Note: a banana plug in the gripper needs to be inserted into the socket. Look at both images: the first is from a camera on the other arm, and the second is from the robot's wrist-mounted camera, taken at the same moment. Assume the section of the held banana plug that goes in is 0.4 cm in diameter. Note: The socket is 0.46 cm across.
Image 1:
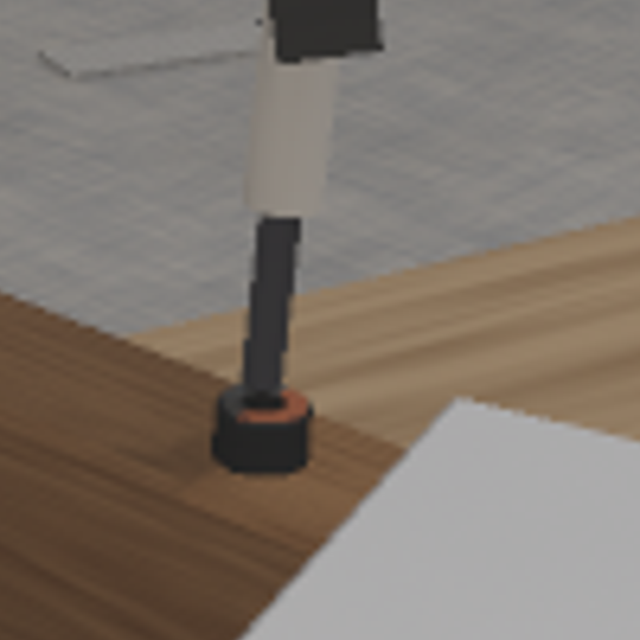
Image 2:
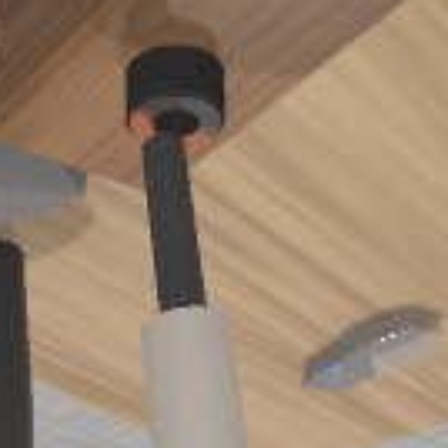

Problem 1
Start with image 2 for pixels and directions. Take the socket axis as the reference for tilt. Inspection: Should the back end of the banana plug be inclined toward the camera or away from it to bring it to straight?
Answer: The back end should be inclined 3° toward the camera.

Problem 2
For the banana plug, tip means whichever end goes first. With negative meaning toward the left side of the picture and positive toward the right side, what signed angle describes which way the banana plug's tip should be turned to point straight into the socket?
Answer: +5°
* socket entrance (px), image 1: [263, 402]
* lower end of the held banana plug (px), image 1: [260, 388]
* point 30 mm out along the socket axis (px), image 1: [284, 103]
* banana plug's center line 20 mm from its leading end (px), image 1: [284, 184]
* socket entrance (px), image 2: [176, 123]
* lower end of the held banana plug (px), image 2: [162, 140]
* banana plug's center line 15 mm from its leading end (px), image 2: [180, 292]
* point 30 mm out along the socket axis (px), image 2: [184, 444]
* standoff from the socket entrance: 2.1 mm
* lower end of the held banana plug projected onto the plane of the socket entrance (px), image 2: [161, 121]
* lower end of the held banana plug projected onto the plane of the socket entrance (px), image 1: [259, 408]
